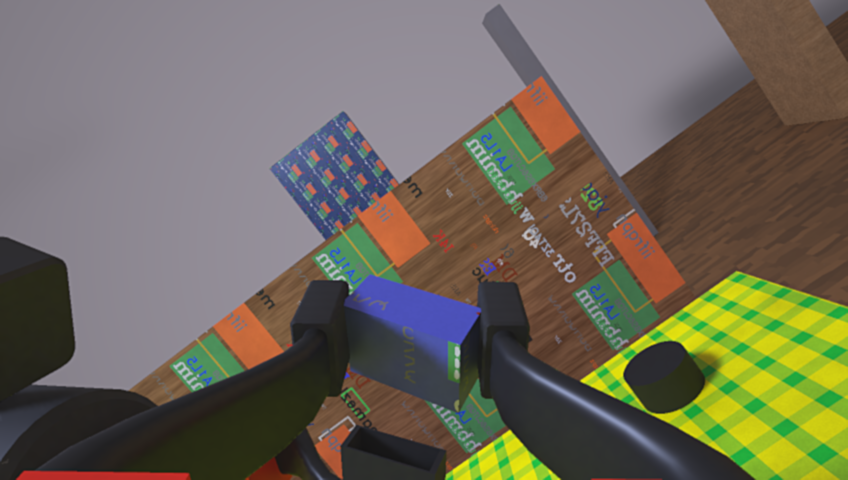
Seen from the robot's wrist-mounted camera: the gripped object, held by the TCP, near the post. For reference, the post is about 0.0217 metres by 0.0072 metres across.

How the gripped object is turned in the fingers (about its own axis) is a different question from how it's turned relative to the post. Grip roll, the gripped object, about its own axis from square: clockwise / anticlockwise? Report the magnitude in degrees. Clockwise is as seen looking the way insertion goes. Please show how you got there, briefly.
Across its leading end, its midline runs from (363, 355) to (469, 395)
Square in the fingers, that would run from (355, 374) to (474, 374)
So it's rolled about 26° clockwise
So: Clockwise, 26°
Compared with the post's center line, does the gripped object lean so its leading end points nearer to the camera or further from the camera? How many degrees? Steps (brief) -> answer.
If it were straight, the gripped object would be seen about 54° from end-on
It's seen about 42° from end-on
Its rear end leans 54 - 42 = 12° nearer to the camera, so its leading end points further from the camera
So: Further, 12°
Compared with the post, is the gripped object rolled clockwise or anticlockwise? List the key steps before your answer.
Across its leading end, its midline runs from (363, 355) to (469, 395)
Matched to the post, that would run from (361, 359) to (471, 390)
So it's rolled about 6° clockwise
So: Clockwise
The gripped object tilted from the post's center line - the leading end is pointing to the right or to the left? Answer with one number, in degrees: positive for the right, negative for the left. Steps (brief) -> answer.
Leading end at (414, 374)
10 mm back along its center line: (412, 340)
If it were straight, that would be at (414, 333)
The difference has a component of 1.9 px to the left
At about 4.97 px/mm, that's 1.9 / 4.97 = 0.4 mm
Its rear end leans asin(0.4 / 10) = 2° that way, so its leading end points to the right
So: 2
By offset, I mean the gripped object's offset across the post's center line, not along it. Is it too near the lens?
No
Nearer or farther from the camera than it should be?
farther
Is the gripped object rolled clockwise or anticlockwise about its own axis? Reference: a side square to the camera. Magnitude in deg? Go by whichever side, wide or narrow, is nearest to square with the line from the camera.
Clockwise, 30°
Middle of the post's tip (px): (393, 448)
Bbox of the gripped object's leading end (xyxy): [350, 340, 479, 414]
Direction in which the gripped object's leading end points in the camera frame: [0.02, 0.82, 0.57]
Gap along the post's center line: 16.0 mm
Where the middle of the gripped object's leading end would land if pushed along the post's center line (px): (414, 434)
